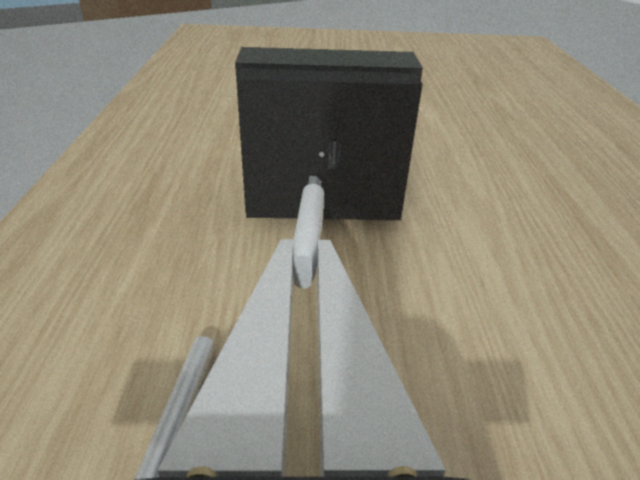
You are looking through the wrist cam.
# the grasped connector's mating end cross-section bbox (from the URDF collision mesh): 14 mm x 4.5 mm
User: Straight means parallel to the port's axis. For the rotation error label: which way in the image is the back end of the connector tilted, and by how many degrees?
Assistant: Left, 5.4°
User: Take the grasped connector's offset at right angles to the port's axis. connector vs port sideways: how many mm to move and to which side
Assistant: 8.5 mm, right
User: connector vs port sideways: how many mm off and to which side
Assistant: 8.5 mm, left
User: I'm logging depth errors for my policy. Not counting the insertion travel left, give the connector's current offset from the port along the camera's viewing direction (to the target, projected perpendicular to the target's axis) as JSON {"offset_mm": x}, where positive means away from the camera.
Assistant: {"offset_mm": 1.3}
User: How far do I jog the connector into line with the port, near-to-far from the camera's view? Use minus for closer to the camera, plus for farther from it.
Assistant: -1.3 mm
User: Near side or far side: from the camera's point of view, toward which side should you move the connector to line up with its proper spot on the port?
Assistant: Near side
